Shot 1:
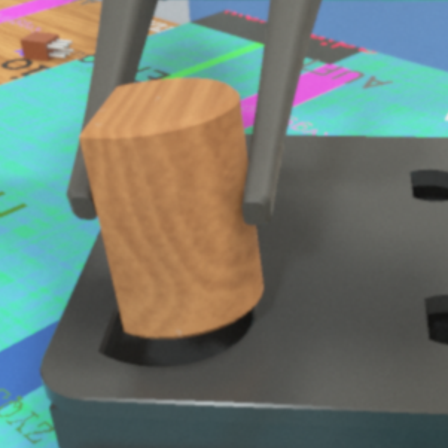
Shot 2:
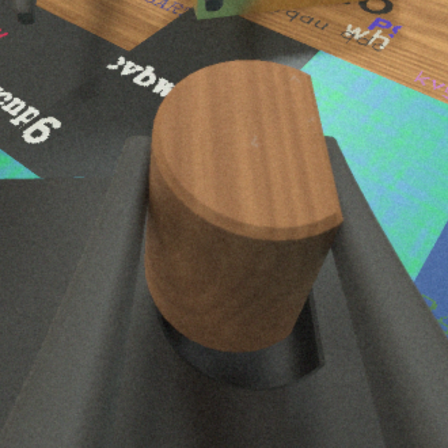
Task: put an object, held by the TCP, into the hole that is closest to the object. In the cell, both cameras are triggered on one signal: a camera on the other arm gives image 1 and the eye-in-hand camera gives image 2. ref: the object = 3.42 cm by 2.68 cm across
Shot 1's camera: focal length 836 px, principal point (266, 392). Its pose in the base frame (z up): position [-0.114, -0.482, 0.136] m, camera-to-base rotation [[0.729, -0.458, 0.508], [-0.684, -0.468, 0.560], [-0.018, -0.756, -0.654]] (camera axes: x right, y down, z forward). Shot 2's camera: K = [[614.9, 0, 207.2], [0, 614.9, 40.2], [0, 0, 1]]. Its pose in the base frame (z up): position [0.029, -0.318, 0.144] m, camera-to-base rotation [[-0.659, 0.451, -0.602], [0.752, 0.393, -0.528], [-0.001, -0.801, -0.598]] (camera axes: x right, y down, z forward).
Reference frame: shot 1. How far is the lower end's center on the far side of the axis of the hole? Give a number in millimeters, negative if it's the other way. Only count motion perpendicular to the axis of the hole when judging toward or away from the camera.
-3.3

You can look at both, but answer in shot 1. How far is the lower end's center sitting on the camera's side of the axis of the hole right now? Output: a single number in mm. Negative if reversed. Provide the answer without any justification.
3.3

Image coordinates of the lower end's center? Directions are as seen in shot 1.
(183, 300)

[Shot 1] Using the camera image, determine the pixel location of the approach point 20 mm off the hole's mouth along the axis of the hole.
(159, 229)

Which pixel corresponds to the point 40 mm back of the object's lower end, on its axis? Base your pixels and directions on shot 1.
(148, 108)

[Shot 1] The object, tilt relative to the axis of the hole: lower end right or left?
right

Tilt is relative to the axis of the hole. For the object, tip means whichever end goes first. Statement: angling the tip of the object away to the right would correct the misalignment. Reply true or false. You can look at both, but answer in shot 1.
false

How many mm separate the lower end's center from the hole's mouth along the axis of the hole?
4.6 mm

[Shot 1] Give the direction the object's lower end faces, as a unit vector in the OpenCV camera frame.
[0.11, 0.82, 0.56]

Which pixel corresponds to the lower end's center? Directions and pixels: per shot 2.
(230, 264)

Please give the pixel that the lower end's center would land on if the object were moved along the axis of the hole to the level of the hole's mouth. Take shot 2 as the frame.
(230, 277)

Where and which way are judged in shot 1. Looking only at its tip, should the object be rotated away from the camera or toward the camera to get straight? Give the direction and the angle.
Away from the camera, 7°

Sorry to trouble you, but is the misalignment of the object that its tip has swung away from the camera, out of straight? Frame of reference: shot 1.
No

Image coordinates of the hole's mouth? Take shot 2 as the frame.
(251, 288)

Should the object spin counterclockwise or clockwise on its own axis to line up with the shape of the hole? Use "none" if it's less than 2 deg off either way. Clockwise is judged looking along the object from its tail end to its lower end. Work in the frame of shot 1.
none

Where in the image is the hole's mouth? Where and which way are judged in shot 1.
(168, 310)

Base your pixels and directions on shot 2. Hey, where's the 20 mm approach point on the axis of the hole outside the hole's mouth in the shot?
(256, 226)

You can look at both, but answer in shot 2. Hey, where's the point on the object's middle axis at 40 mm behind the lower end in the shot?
(263, 138)

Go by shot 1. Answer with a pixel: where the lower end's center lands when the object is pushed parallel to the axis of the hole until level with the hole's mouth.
(185, 318)

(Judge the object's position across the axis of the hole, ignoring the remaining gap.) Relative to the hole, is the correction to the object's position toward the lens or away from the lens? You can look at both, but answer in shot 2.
Toward the lens

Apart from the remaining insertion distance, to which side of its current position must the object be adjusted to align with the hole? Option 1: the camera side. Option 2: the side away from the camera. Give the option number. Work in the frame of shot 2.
1
